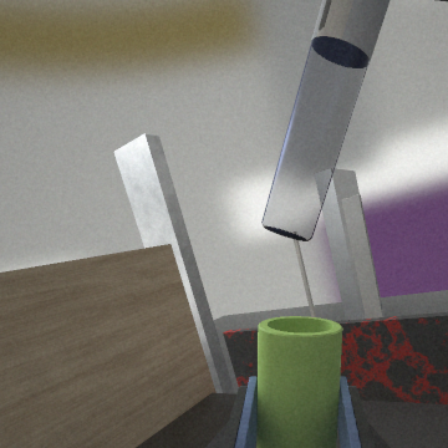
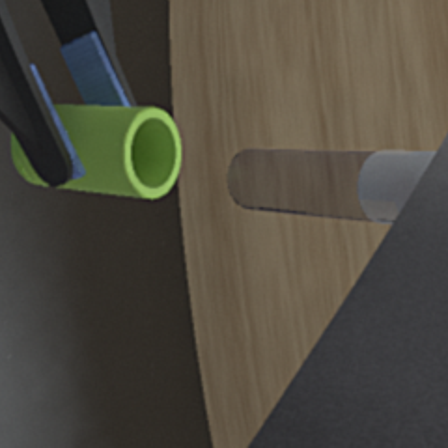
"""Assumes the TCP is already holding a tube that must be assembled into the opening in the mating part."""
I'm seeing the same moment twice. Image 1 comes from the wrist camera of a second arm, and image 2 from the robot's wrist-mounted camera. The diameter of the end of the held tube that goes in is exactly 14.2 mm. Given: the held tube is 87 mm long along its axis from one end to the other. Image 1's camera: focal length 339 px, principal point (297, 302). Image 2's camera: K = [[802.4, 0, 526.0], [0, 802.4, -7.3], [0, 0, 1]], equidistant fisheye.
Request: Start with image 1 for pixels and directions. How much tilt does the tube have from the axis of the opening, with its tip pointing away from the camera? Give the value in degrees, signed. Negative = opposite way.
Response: 9
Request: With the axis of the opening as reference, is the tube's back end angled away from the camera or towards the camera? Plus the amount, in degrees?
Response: towards, 9°
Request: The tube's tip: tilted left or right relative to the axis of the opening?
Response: left
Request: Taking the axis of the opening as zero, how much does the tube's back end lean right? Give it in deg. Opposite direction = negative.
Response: 16
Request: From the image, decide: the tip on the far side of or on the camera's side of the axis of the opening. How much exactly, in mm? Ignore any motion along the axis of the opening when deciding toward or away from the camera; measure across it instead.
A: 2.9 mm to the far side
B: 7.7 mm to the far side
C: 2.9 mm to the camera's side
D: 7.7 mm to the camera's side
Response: B
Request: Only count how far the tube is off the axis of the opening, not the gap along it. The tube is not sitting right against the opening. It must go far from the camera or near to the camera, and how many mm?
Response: Near to the camera, by 7.7 mm.
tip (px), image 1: (286, 233)
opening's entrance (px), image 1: (300, 324)
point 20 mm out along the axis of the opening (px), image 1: (302, 246)
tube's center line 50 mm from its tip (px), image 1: (350, 18)
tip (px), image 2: (249, 178)
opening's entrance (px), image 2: (154, 153)
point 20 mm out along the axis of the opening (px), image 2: (219, 157)
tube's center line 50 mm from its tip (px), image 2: (410, 188)
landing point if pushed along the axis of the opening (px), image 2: (173, 173)
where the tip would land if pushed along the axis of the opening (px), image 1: (284, 317)
